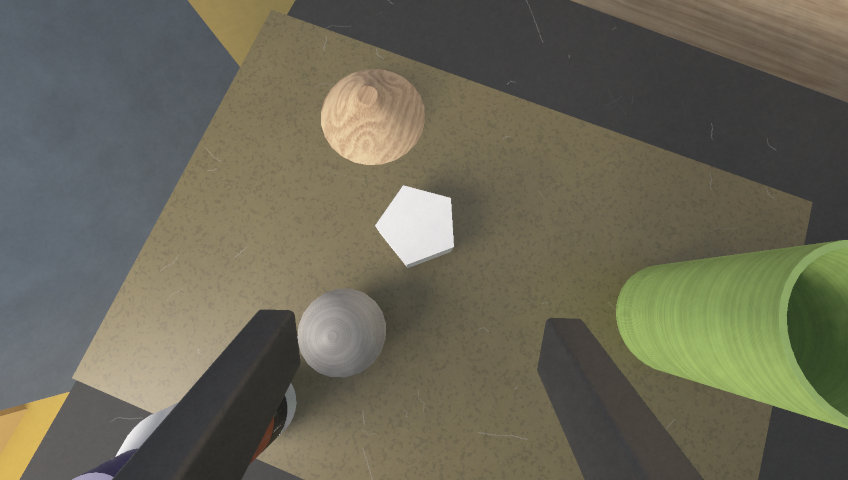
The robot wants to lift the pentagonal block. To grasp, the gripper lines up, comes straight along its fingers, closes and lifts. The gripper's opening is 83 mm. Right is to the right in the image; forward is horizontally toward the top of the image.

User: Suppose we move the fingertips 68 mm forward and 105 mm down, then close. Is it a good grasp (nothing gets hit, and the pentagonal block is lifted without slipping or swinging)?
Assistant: Yes
